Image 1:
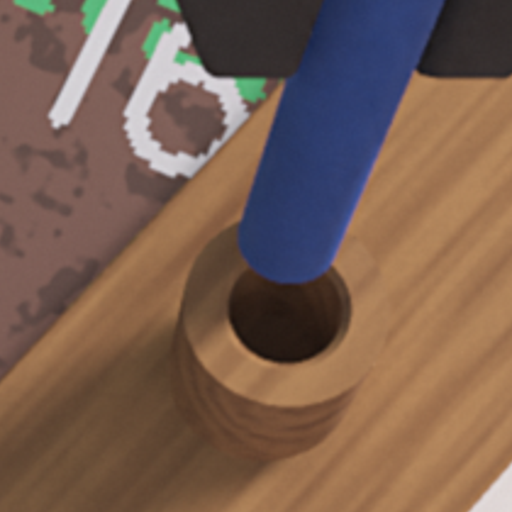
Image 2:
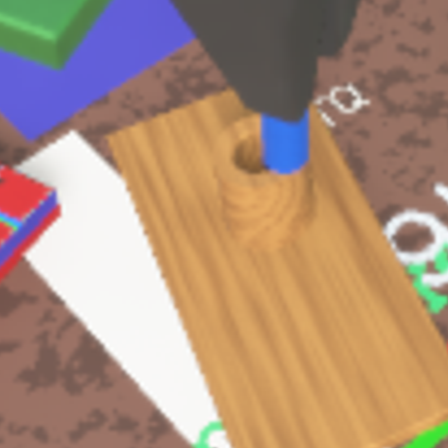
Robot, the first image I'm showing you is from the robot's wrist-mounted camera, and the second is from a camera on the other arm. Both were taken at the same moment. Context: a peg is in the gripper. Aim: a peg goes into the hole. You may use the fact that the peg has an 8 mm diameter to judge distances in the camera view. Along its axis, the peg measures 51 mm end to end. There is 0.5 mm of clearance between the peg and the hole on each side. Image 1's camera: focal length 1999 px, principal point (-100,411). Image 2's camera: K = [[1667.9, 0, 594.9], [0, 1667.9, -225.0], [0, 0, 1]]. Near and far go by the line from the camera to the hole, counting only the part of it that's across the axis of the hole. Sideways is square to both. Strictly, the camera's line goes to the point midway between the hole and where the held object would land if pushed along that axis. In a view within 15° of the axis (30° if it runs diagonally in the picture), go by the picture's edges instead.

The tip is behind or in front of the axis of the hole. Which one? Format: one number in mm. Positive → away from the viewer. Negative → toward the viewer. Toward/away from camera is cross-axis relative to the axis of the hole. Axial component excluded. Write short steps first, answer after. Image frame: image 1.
Image 1: tip at (286,242), hole at (285,307)
Image 2: tip at (286,155), hole at (259,149)
Let g be the gap along the axis, d the offset away from image 1's camera, and s the offset to the right in image 1
s ≈ -1.7 mm
In image 1 it looks 4.9 mm out along the axis: 0.34 g + 0.94 d + 0.01 s = 4.9
In image 2 it looks -2.0 mm out along the axis: 0.66 g - 0.63 d - 0.42 s = -2.0
Solving: g = 0.7 mm, d = 5.0 mm
Answer: 5.0
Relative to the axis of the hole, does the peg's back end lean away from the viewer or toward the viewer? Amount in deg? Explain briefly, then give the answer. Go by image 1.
If it were straight, the peg would be seen about 22° from end-on
It's seen about 30° from end-on
Its back end leans 30 - 22 = 8° away from the viewer, so its tip points toward the viewer
Answer: Away, 8 degrees
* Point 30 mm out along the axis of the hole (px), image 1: (342,159)
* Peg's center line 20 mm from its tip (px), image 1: (336,107)
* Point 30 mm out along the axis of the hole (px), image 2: (238,30)
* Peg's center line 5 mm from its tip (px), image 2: (285,139)
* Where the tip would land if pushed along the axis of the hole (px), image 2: (286,158)
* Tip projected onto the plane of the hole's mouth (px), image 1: (285,245)
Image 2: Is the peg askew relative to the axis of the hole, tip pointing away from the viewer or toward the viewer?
Away
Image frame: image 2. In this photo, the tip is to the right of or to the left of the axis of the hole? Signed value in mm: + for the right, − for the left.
4.2
